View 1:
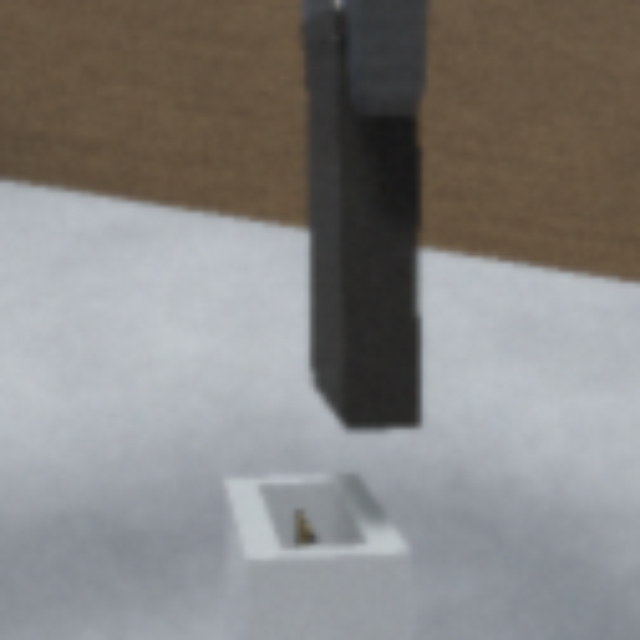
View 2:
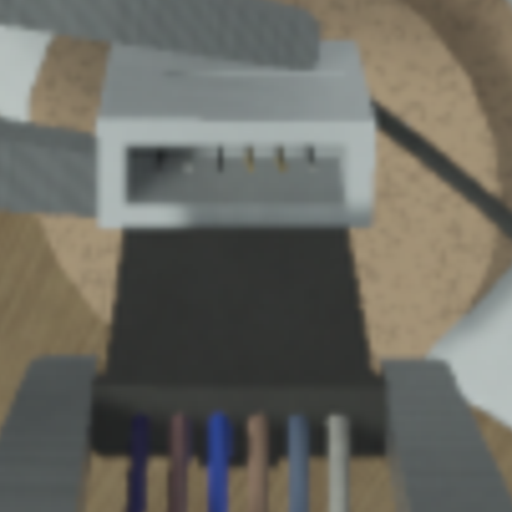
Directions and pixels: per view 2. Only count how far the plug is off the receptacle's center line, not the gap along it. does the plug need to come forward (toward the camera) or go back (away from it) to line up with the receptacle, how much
forward, 4.2 mm
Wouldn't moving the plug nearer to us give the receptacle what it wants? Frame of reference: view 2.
Yes
